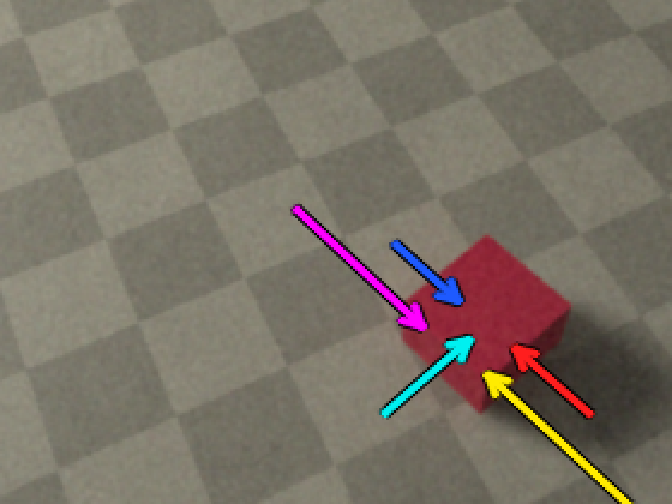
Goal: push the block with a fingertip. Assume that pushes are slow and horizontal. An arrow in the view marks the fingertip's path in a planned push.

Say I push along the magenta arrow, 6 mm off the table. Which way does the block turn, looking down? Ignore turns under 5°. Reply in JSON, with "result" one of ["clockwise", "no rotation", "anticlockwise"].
{"result": "anticlockwise"}
